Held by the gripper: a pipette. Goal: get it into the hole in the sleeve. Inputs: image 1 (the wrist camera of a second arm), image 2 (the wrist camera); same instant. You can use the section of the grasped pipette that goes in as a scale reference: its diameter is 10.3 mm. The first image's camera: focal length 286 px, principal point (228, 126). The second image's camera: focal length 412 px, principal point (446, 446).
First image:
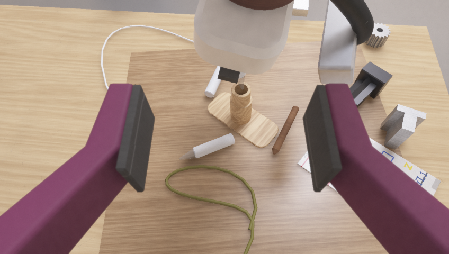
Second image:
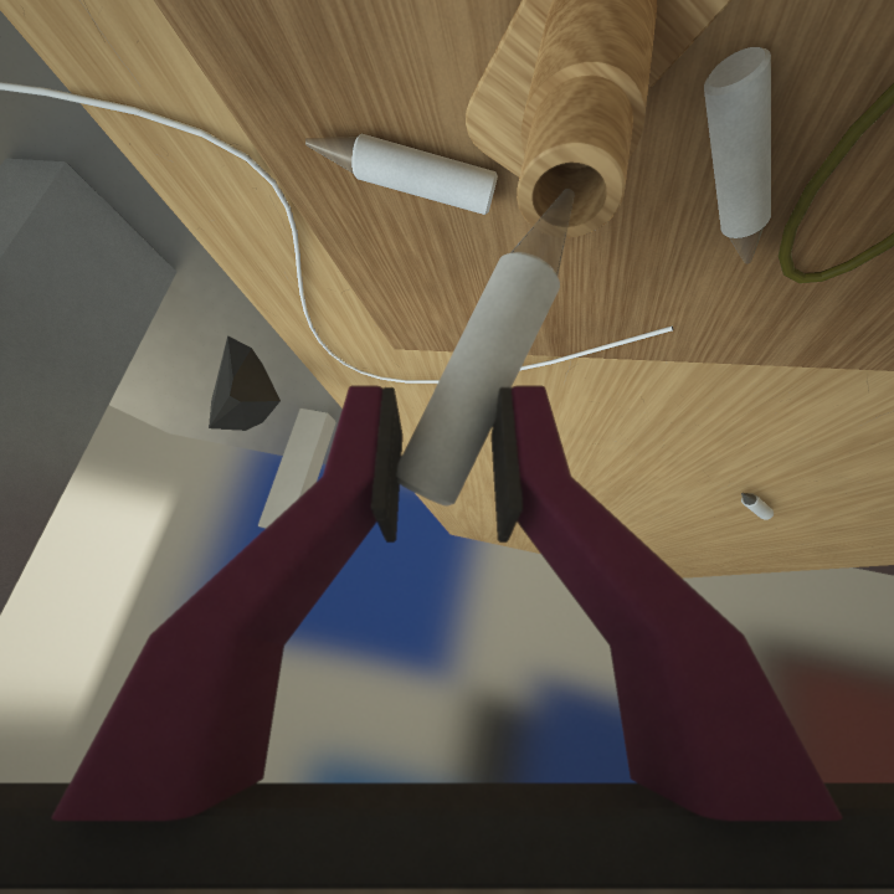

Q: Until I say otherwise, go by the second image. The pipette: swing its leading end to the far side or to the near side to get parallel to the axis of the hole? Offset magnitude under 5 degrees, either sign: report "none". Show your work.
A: If it were straight, the pipette would be seen about 40° from end-on
It's seen about 53° from end-on
Its tail end leans 53 - 40 = 13° to the far side, so its leading end points to the near side
Answer: far side
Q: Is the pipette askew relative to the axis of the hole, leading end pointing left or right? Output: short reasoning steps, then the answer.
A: Leading end at (569, 193)
50 mm back along its center line: (451, 433)
If it were straight, that would be at (525, 441)
The difference has a component of 80.0 px left
At about 6.02 px/mm, that's 80.0 / 6.02 = 13.3 mm
Its tail end leans asin(13.3 / 50) = 15° that way, so its leading end points right
Answer: right
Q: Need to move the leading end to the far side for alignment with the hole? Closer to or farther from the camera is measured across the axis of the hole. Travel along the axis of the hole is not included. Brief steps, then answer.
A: The second image: leading end at (569, 193), hole at (568, 197)
The first image: leading end at (242, 89), hole at (241, 89)
Let g be the gap along the axis, d the offset away from the second image's camera, and s the offset to the right in the second image
s ≈ 0.0 mm
In the second image it looks -0.7 mm out along the axis: 0.64 g + 0.77 d = -0.7
In the first image it looks 1.3 mm across the axis (right is positive): -1.0 d - 0.08 s = 1.3
Solving: g = 0.5 mm, d = -1.3 mm
Answer: yes
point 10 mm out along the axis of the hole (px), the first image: (241, 83)
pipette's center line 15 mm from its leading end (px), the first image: (239, 76)
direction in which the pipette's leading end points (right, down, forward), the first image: [0.20, 0.71, 0.67]
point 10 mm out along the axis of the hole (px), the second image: (561, 238)
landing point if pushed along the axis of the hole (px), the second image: (569, 191)
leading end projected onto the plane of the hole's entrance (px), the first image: (242, 89)
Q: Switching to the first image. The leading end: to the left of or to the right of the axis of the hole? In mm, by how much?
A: right, 1.3 mm
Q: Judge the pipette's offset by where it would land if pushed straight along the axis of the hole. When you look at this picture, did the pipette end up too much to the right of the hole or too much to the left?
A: right
